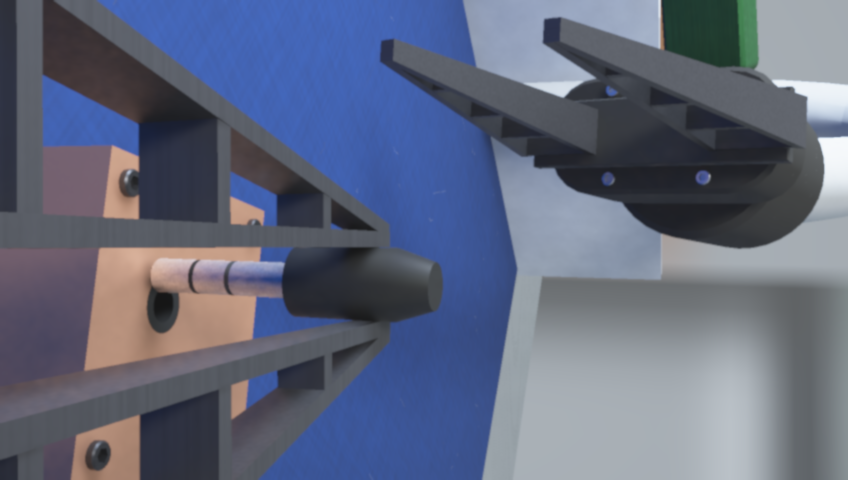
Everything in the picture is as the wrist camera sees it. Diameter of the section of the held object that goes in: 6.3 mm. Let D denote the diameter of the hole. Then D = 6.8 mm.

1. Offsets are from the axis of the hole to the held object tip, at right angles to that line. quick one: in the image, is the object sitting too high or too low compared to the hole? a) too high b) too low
a

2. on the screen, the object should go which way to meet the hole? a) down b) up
a

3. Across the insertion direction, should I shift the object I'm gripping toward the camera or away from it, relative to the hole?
I should shift it away from the camera.

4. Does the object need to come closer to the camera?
No.

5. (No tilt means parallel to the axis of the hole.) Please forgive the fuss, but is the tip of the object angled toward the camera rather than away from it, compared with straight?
No

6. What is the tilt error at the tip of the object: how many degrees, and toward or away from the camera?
1.8° away from the camera
